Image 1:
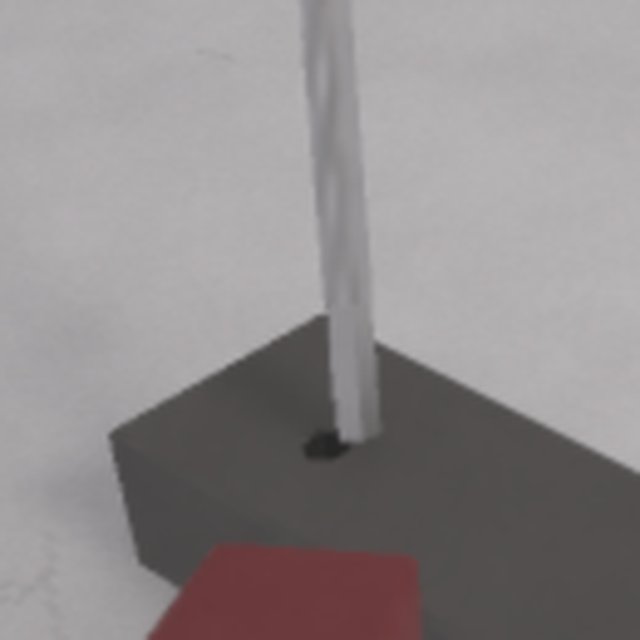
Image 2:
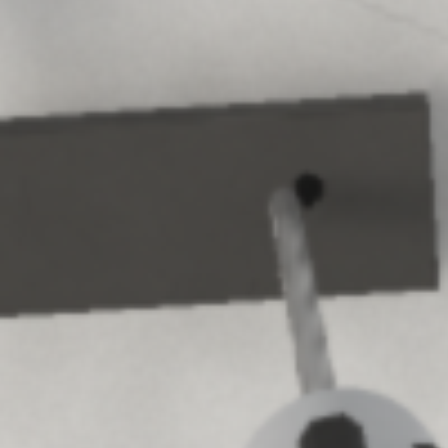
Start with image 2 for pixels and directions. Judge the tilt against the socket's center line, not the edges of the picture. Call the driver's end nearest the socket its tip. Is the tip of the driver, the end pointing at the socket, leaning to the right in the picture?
No
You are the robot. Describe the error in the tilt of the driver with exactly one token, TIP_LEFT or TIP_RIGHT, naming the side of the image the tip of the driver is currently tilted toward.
TIP_LEFT
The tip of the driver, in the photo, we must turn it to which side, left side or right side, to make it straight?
right
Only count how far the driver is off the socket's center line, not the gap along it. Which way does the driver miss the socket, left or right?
left
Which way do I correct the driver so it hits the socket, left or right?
right
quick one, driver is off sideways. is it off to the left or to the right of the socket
to the left
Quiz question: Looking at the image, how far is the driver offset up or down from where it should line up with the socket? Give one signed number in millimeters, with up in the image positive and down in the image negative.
-0.9 mm
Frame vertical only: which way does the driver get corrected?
Toward the top
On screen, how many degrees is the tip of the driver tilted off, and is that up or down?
9.1°, up
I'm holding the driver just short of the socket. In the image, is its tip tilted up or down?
Up
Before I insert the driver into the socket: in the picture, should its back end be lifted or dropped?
Lifted
